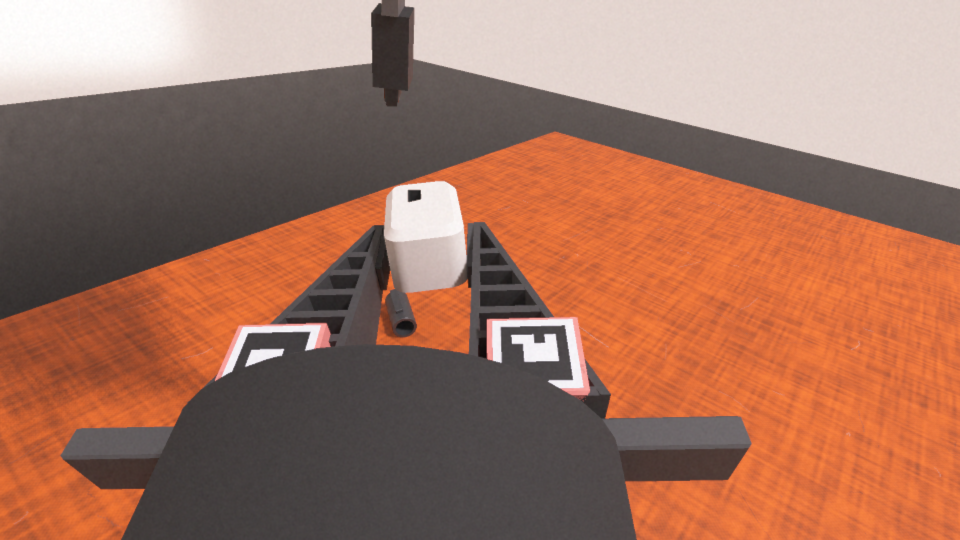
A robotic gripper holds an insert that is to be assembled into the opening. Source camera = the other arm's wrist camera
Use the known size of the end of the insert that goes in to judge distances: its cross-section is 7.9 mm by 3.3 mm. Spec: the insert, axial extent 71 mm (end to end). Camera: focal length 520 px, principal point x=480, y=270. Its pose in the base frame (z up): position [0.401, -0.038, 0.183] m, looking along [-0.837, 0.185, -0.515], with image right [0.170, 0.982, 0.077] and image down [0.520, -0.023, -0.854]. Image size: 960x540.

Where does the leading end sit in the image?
x=393, y=102

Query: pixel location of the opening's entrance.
x=414, y=195

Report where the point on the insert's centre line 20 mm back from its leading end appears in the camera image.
x=393, y=15

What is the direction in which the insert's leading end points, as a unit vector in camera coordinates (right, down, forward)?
[-0.11, 0.78, 0.62]

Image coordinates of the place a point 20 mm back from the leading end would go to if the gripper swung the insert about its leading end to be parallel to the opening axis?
x=379, y=13

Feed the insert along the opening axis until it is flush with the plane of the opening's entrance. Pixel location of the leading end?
x=405, y=182

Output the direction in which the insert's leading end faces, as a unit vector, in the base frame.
[-0.14, -0.01, -0.99]

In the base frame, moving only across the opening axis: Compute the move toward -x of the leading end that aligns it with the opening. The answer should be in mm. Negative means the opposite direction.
-9

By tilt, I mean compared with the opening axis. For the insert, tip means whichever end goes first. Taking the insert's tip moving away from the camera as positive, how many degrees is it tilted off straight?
8°

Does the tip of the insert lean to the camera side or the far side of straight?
It leans to the far side, by 8°.

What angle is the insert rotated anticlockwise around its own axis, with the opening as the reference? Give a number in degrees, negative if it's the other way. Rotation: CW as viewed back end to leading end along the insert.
-8

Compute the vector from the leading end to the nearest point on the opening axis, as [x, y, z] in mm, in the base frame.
[9.4, 1.8, 0.3]

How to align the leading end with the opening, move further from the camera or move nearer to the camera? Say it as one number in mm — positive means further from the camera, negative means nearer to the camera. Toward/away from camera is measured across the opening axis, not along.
-9

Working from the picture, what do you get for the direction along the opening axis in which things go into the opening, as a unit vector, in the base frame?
[0.00, 0.15, -0.99]

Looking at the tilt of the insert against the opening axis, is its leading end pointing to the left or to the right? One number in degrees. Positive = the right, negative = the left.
-9
